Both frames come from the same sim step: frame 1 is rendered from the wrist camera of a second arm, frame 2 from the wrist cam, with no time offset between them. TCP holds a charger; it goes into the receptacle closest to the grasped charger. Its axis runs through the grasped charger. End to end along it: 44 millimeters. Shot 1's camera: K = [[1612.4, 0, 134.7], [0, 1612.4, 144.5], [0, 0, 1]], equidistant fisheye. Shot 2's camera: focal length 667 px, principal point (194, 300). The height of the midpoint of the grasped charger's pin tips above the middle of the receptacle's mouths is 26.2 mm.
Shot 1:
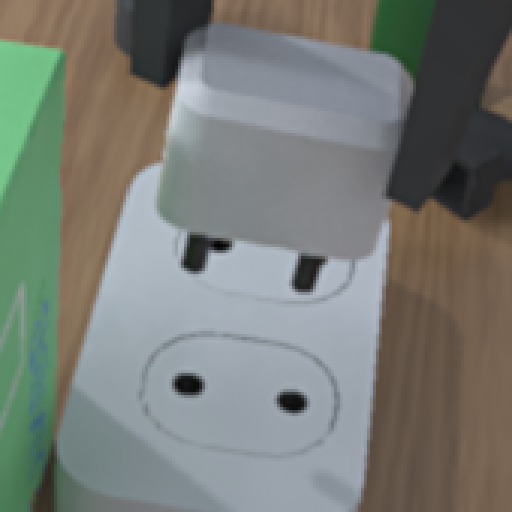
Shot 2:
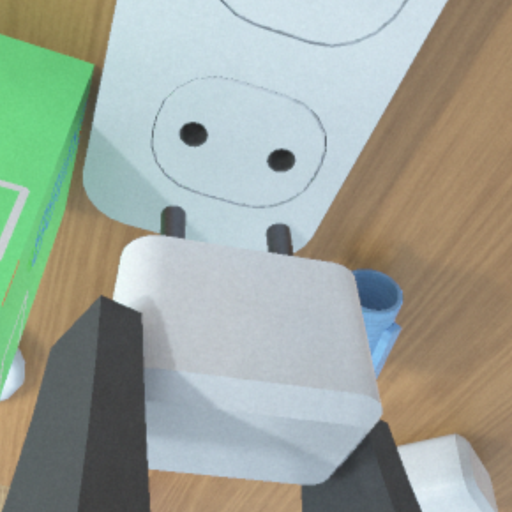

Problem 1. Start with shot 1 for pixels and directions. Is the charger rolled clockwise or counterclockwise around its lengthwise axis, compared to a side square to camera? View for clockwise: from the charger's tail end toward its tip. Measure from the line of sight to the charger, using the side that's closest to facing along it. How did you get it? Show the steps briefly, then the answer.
Across its tip, its midline runs from (180, 264) to (314, 289)
Square to the camera, that would run from (181, 259) to (313, 294)
So it's rolled about 6° counterclockwise
Answer: counterclockwise
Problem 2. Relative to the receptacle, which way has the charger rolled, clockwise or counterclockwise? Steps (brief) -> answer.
Across its tip, its midline runs from (180, 264) to (314, 289)
Matched to the receptacle, that would run from (181, 261) to (314, 292)
So it's rolled about 3° counterclockwise
Answer: counterclockwise
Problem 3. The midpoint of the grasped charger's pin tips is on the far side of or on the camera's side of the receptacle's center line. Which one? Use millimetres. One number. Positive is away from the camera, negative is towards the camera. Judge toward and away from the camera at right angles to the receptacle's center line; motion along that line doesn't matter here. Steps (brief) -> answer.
Shot 1: tip at (247, 277), receptacle at (240, 393)
Shot 2: tip at (226, 221), receptacle at (237, 147)
Let g be the gap along the axis, d the offset away from shot 1's camera, and s the offset to the right in shot 1
s ≈ -1.5 mm
In shot 1 it looks 19.6 mm out along the axis: 0.69 g + 0.72 d = 19.6
In shot 2 it looks 12.8 mm out along the axis: 0.56 g - 0.8 d + 0.19 s = 12.8
Solving: g = 26.3 mm, d = 2.0 mm
Answer: 2.0
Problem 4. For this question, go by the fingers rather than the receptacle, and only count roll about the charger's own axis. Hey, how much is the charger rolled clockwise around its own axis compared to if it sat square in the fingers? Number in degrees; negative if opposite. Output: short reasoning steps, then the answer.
Across its tip, its midline runs from (180, 264) to (314, 289)
Square in the fingers, that would run from (188, 247) to (307, 307)
So it's rolled about 24° counterclockwise
Answer: -24
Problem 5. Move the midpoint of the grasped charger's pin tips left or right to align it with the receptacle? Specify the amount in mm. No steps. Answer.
right, 1.5 mm
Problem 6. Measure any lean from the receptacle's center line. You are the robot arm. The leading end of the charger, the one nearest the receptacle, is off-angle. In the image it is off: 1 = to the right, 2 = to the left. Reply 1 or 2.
2
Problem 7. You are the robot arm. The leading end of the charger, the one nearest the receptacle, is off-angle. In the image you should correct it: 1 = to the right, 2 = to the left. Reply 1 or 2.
1
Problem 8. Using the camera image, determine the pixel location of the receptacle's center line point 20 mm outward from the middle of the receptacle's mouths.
(251, 313)
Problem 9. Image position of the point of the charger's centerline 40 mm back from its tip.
(296, 92)
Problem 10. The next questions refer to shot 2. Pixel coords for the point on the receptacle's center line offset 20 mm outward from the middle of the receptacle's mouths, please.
(232, 210)
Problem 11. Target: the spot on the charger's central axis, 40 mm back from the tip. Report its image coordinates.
(235, 420)
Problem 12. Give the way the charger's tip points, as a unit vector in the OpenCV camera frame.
[0.00, -0.76, 0.65]
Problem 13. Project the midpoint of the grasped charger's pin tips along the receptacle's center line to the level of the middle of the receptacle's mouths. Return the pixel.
(233, 137)
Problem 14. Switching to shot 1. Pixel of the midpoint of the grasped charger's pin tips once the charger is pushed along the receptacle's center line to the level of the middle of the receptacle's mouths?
(233, 383)
